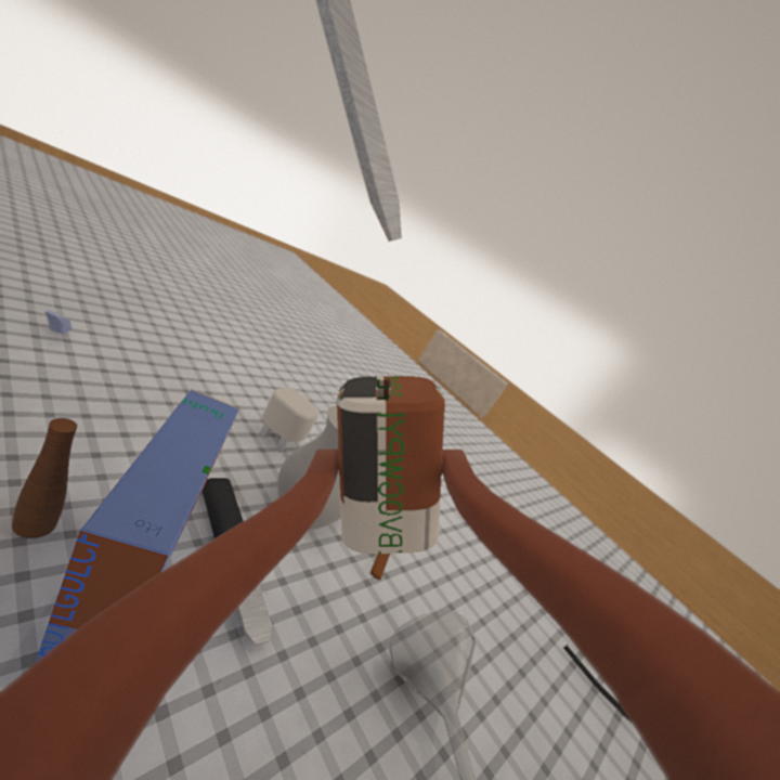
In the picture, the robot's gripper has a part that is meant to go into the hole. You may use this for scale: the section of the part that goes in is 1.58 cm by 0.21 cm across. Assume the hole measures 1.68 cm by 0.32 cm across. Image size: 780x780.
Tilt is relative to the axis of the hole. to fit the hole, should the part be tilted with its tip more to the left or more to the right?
left

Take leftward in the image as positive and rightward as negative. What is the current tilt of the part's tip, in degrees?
-16°

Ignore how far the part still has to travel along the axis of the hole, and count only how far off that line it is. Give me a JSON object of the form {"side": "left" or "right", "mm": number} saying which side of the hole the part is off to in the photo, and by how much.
{"side": "right", "mm": 2.7}

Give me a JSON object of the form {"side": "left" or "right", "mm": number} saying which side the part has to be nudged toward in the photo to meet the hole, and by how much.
{"side": "left", "mm": 2.7}

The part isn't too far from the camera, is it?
No, it isn't.

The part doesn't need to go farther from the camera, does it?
Yes, it does.
